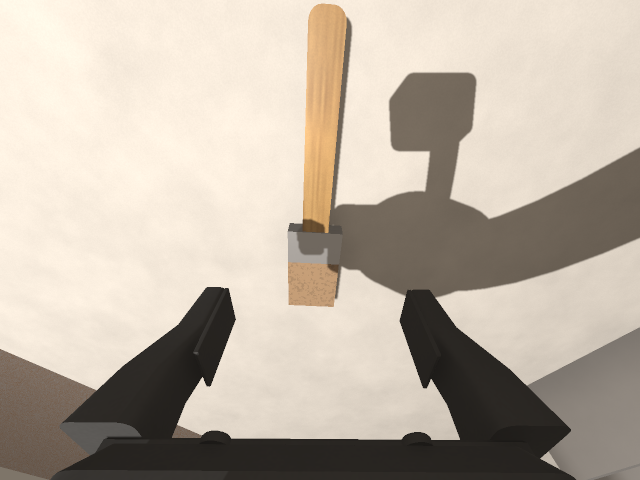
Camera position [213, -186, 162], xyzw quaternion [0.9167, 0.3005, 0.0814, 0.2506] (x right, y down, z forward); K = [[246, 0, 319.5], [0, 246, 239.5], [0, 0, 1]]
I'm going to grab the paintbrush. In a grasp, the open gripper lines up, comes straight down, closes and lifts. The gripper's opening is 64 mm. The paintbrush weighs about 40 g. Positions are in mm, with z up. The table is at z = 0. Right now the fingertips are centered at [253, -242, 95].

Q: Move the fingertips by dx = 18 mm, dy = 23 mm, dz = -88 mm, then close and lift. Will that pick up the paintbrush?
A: No.

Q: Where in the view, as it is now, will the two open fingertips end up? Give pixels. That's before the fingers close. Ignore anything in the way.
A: [313, 198] and [409, 200]

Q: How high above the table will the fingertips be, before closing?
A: 6 mm

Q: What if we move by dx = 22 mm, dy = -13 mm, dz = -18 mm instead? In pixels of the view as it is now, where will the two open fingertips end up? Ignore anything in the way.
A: [273, 313] and [404, 314]
